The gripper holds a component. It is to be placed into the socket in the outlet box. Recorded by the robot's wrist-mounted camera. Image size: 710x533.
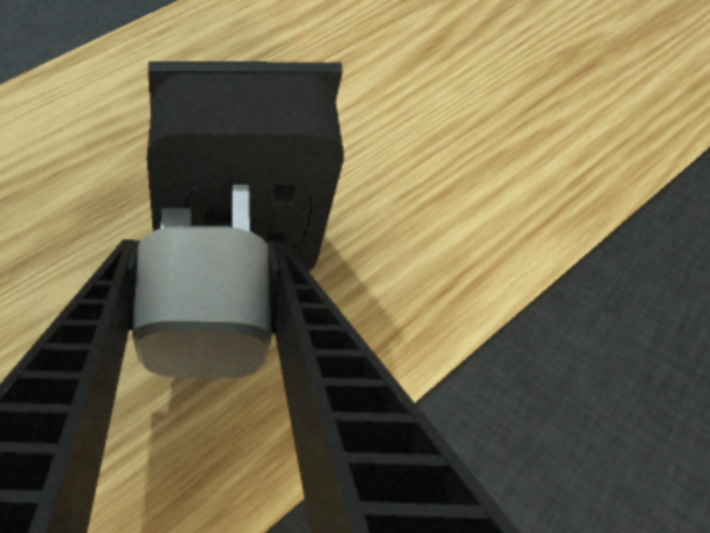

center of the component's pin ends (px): [203, 211]
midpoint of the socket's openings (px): [247, 218]
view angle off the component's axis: 58 deg
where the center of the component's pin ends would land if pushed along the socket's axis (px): [203, 199]
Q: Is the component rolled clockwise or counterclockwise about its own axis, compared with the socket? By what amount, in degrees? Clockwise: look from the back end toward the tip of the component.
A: 0 deg
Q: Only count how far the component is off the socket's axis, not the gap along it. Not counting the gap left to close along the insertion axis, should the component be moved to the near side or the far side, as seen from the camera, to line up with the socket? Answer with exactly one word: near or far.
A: far
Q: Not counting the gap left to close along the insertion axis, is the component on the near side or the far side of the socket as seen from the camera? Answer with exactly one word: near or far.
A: near
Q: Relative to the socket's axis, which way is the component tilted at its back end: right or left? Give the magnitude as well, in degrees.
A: 0 deg
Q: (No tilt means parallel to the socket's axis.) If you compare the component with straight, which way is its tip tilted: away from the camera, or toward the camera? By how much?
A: Toward the camera, 7 degrees
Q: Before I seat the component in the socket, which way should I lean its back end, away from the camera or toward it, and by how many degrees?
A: Toward the camera, by 7 degrees.
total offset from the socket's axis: 0.0156 m
